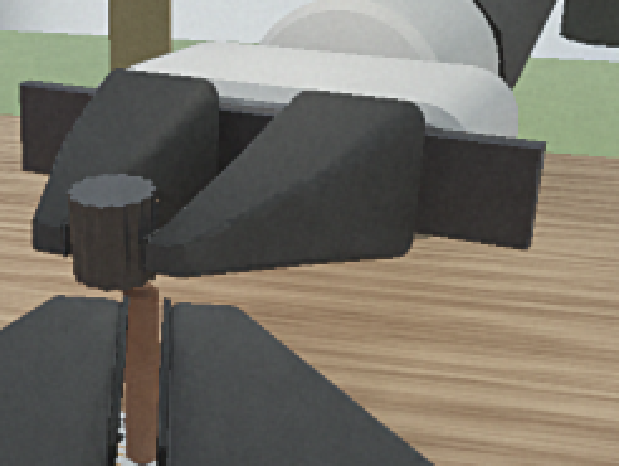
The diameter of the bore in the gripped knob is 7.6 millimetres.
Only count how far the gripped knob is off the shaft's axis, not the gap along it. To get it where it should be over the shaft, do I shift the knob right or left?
right
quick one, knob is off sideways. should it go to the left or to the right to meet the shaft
to the right
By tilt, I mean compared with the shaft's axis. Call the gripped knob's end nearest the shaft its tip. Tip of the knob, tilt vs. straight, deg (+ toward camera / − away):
-3.5°
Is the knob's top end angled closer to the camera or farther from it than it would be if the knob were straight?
It's angled closer to the camera.
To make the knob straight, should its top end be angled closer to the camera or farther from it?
It should be angled farther from the camera.
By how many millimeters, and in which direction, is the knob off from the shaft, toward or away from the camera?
7.1 mm toward the camera
